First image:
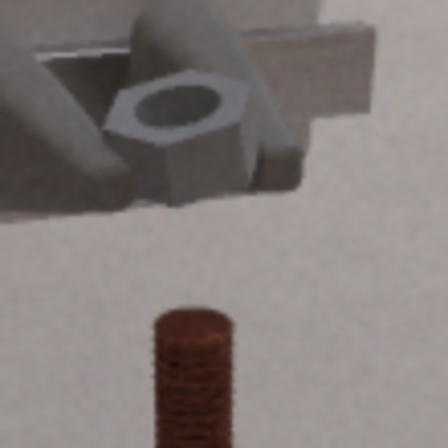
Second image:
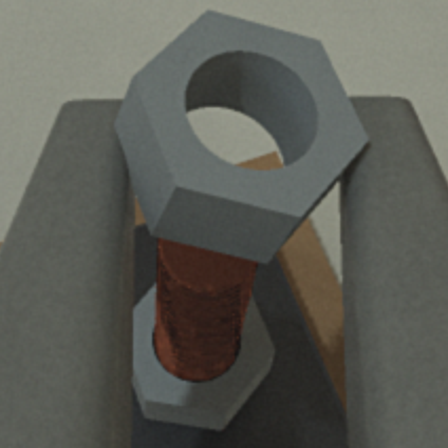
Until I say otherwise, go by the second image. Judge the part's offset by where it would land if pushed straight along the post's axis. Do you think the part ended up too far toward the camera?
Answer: Yes
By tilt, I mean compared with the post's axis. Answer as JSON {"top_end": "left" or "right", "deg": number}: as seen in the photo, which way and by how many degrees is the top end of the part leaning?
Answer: {"top_end": "right", "deg": 11.3}
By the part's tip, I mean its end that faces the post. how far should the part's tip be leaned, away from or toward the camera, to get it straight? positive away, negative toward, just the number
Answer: +4.6°
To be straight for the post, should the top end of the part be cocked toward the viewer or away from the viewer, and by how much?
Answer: Toward the viewer, 4.6°
